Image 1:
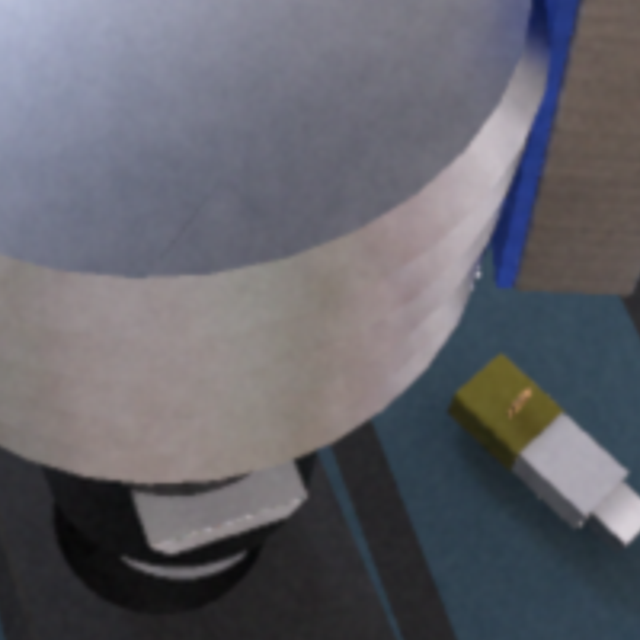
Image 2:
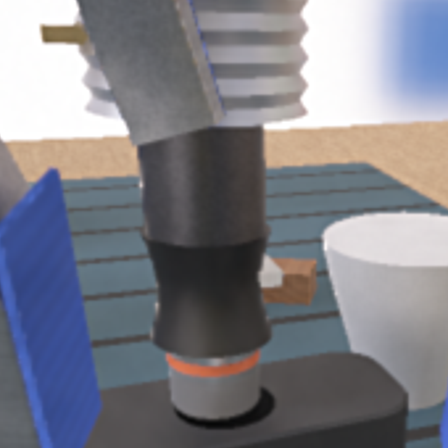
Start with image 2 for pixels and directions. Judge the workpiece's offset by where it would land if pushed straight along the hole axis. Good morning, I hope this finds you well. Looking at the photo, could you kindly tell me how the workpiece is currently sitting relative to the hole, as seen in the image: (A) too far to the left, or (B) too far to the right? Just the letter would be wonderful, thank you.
A

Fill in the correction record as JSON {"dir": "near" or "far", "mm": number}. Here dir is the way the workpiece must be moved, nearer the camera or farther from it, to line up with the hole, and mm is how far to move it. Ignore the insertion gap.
{"dir": "near", "mm": 2.7}

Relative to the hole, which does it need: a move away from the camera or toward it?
toward
